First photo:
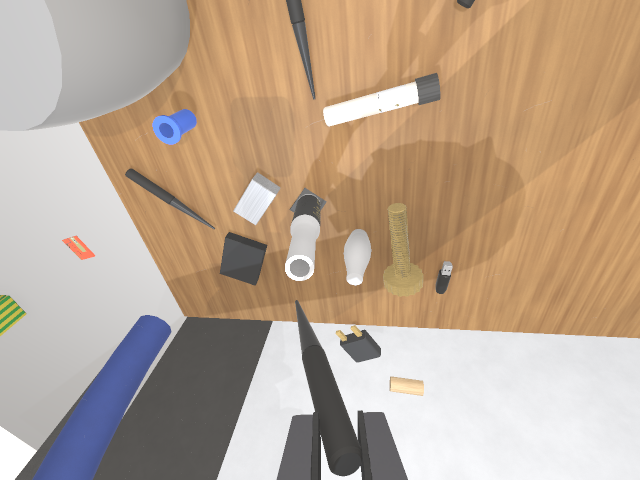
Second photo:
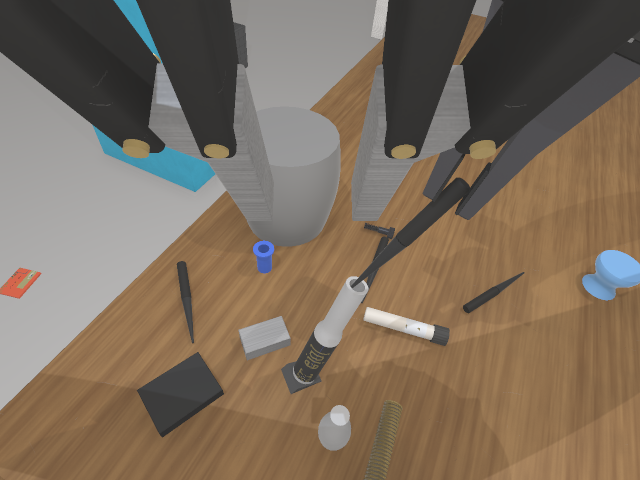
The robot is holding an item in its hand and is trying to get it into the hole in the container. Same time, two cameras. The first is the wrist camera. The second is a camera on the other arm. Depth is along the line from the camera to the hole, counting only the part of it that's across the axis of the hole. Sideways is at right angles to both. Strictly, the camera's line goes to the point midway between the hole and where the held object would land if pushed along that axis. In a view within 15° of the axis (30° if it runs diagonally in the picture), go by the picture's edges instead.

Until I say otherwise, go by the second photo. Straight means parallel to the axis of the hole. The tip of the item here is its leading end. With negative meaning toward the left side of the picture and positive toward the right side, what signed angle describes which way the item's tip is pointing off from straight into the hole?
-13°
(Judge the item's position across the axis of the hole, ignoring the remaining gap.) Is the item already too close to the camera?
Yes
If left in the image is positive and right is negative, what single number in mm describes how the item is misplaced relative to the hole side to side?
+2.5 mm
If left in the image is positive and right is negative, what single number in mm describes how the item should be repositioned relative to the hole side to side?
-2.5 mm
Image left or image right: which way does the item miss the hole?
Image left
